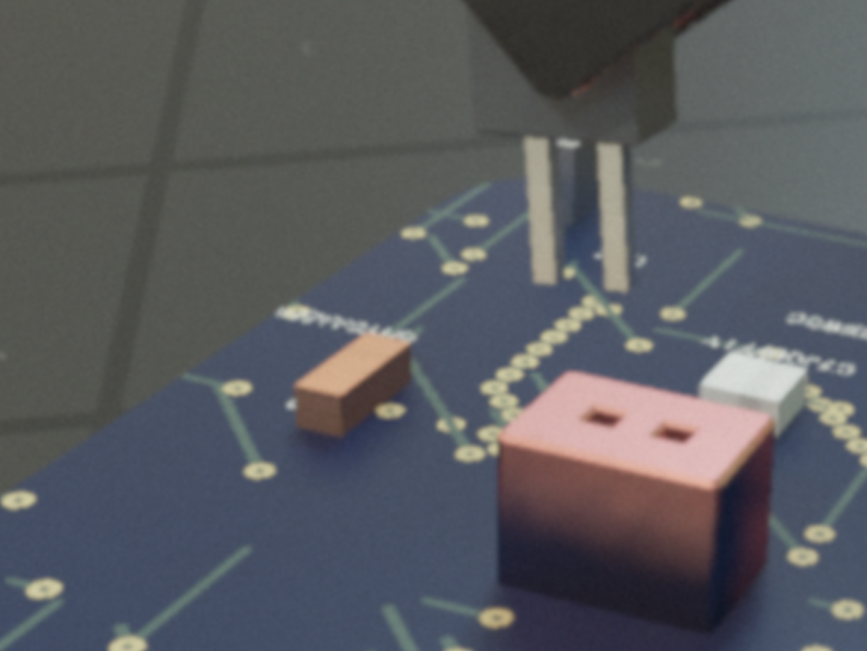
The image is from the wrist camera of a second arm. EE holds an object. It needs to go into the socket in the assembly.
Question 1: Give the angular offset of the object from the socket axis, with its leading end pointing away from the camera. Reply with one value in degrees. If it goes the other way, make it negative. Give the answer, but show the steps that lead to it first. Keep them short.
If it were straight, the object would be seen about 66° from end-on
It's seen about 71° from end-on
Its tail end leans 71 - 66 = 5° further from the camera, so its leading end points nearer to the camera
Answer: -5
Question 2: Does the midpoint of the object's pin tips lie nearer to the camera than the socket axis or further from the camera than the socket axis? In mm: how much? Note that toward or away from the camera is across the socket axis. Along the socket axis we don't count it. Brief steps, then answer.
Leading end at (585, 282), socket at (639, 423)
Gap along the axis ≈ 9.1 mm
Pushed straight in, it lands at (583, 406)
Its miss has a component of 16.5 px further from the camera
Scale that way ≈ 6.99 px/mm
Offset = 16.5 / 6.99 = 2.4 mm
Answer: further, 2.4 mm
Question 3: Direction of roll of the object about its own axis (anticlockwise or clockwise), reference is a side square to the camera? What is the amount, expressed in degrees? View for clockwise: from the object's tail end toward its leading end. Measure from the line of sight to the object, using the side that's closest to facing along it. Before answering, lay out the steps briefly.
Across its leading end, its midline runs from (539, 278) to (632, 287)
Square to the camera, that would run from (533, 285) to (636, 280)
So it's rolled about 27° clockwise
Answer: clockwise, 27°
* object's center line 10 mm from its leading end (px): (577, 134)
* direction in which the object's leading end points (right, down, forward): [-0.01, 0.95, 0.32]
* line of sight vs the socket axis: 62°
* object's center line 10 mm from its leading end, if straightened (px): (588, 139)
